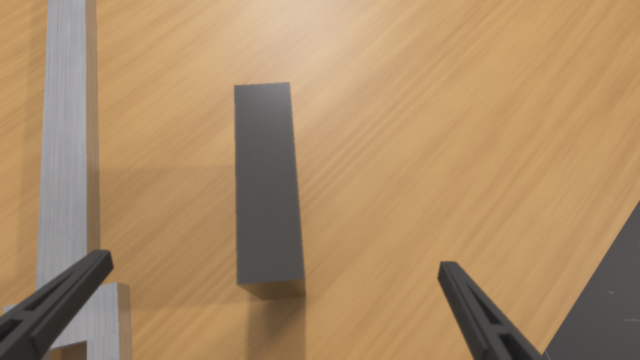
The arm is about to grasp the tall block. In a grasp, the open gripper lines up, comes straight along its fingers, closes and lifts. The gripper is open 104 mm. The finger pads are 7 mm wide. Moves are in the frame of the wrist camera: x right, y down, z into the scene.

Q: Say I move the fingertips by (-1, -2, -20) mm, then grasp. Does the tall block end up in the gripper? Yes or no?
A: Yes
